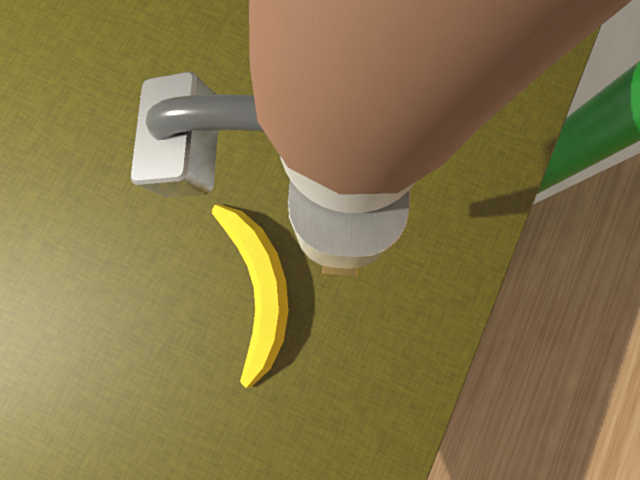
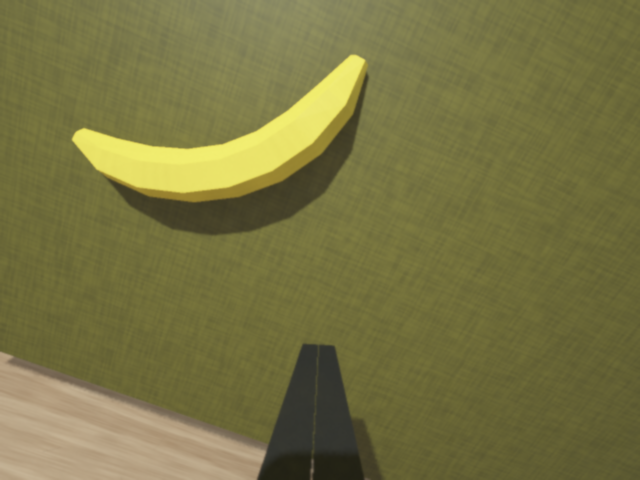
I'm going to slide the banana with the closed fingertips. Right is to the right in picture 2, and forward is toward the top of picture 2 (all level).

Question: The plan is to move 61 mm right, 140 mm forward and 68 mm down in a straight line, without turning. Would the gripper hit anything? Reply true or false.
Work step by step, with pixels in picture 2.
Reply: Path of the gripper's tip: (318, 348) to (453, 5)
Height above the table: 95 mm to 27 mm
Nothing is in the way.
Answer: false
